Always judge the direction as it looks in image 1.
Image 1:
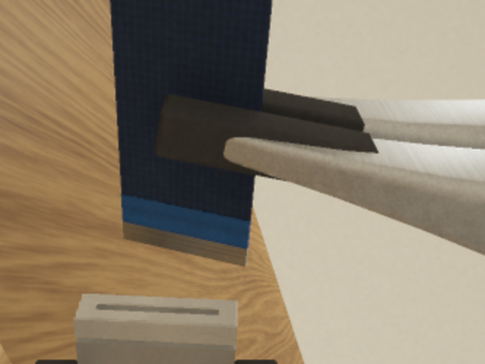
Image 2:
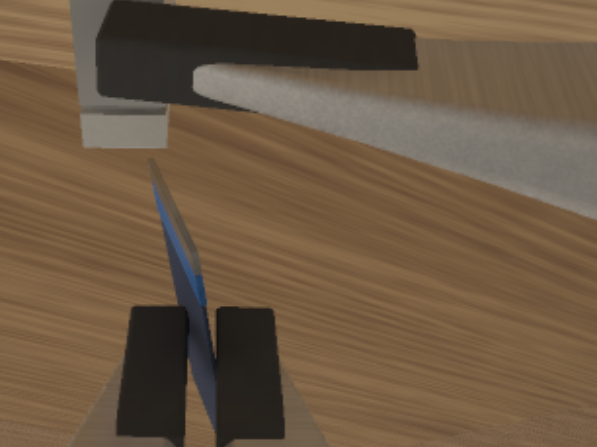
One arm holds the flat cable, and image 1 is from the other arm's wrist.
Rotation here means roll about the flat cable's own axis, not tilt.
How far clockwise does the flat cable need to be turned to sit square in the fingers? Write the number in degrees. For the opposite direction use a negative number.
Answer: -17
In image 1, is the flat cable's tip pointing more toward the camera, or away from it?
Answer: away
